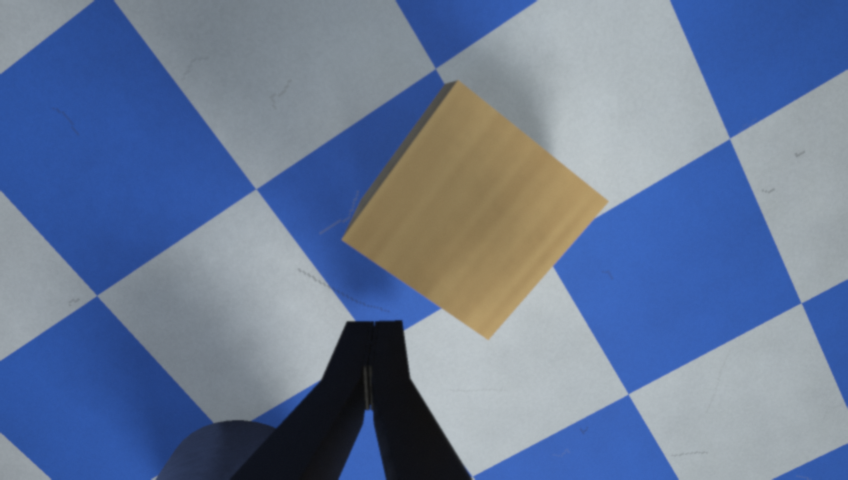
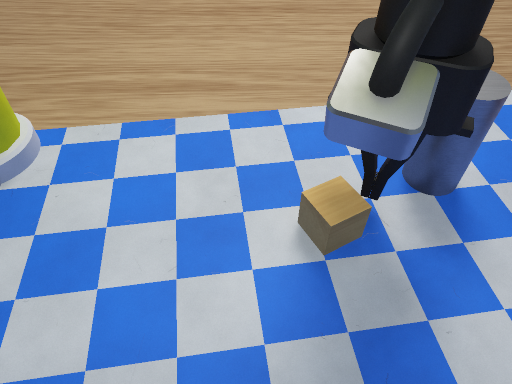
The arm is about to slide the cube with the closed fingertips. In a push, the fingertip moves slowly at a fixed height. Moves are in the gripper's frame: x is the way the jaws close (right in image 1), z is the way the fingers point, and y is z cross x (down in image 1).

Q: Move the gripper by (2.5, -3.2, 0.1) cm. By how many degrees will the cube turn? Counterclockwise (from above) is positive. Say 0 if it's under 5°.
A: 38
